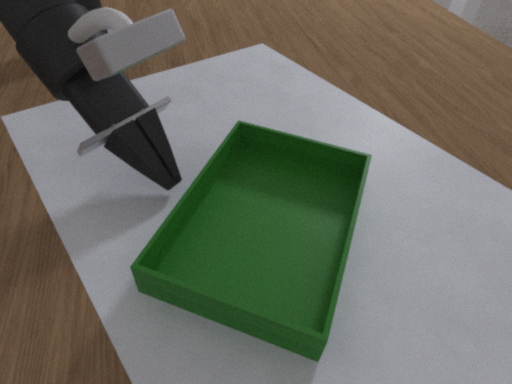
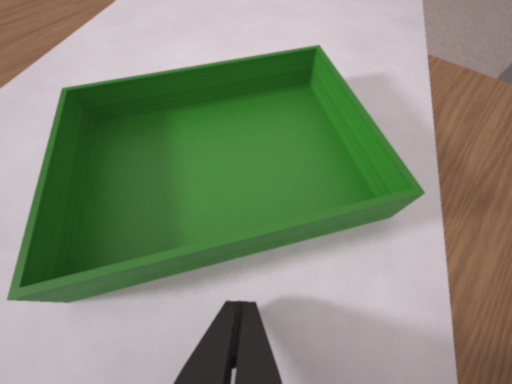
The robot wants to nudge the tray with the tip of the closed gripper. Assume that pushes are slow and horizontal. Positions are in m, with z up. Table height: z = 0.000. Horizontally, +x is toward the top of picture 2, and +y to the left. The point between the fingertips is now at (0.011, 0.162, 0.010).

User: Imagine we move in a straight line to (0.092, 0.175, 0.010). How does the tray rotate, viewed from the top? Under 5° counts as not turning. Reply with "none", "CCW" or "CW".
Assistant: none
